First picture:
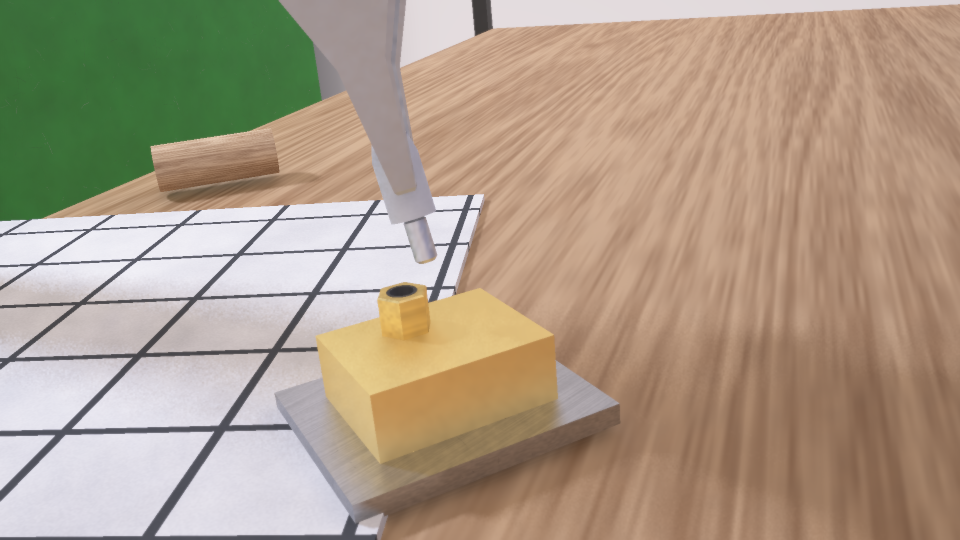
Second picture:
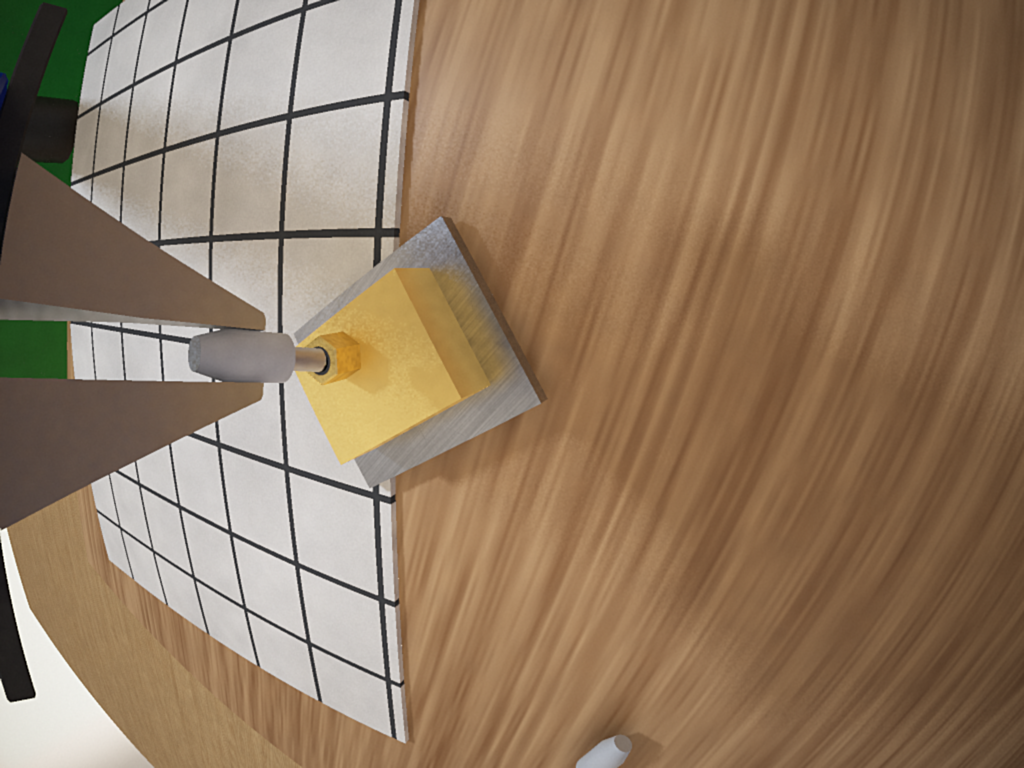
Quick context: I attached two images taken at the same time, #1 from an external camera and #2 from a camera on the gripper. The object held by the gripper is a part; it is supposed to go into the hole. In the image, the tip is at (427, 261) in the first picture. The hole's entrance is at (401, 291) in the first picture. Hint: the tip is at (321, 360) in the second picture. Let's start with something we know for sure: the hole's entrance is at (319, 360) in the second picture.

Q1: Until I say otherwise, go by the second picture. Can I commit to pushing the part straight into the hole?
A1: Not yet. Swing the part's tail end 13° down in the image and 10° towards the camera, pivoting on its tip. Shift the part 6.9 mm away from the camera. Then push it straight in.
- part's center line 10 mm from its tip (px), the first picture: (414, 221)
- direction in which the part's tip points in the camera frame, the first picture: [0.28, 0.94, 0.17]
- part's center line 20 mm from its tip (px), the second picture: (247, 356)
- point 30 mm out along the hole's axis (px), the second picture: (227, 382)
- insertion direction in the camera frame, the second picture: [0.38, -0.19, 0.91]
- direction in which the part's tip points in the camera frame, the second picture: [0.56, 0.01, 0.83]
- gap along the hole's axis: 6.5 mm
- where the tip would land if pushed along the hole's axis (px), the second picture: (339, 356)
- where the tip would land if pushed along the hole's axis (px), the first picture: (430, 286)
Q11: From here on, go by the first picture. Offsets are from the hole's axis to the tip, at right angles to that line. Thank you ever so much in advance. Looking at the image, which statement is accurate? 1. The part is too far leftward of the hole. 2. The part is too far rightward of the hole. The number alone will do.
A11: 2
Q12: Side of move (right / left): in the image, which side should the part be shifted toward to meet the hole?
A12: Left
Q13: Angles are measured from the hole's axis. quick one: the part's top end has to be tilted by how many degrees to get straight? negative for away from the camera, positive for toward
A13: +12°
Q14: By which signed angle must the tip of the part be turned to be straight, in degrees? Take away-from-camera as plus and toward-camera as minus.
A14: +12°
